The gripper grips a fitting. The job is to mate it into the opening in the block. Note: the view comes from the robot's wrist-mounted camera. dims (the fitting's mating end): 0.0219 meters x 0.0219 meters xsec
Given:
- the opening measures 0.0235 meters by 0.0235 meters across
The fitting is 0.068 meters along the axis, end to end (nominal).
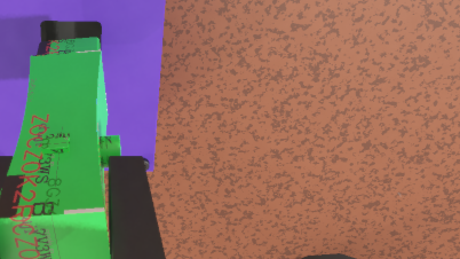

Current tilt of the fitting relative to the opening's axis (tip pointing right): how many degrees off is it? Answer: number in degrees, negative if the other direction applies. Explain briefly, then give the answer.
Tip at (72,63)
50 mm back along its center line: (62,184)
If it were straight, that would be at (57,182)
The difference has a component of 4.6 px right
At about 3.94 px/mm, that's 4.6 / 3.94 = 1.2 mm
Its back end leans asin(1.2 / 50) = 1° that way, so its tip points left
Answer: -1

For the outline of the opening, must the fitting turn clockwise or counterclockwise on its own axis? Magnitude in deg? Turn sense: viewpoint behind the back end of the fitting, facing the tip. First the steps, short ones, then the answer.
Across its tip, its midline runs from (44,65) to (100,60)
Matched to the opening, that would run from (44,63) to (100,63)
So it's rolled about 6° counterclockwise
Answer: Clockwise, 6°

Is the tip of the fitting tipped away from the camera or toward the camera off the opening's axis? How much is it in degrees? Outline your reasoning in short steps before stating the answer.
If it were straight, the fitting would be seen about 36° from end-on
It's seen about 37° from end-on
Its back end leans 37 - 36 = 1° away from the camera, so its tip points toward the camera
Answer: Toward, 1°

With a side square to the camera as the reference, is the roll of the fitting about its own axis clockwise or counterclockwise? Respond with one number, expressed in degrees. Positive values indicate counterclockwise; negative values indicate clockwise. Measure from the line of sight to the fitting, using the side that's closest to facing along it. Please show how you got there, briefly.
Across its tip, its midline runs from (44,65) to (100,60)
Square to the camera, that would run from (44,60) to (100,65)
So it's rolled about 11° counterclockwise
Answer: +11

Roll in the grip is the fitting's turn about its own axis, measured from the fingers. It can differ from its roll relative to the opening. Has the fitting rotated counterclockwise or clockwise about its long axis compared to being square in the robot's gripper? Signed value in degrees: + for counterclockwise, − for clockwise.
+6

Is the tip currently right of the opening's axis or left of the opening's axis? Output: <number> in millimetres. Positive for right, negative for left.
+1.2

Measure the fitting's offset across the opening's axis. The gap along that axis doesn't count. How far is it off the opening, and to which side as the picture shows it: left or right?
1.2 mm to the right
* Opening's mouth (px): (71,47)
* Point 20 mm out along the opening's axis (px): (66,80)

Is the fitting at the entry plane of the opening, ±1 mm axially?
No
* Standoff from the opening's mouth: 8.6 mm
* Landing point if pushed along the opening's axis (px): (74,49)
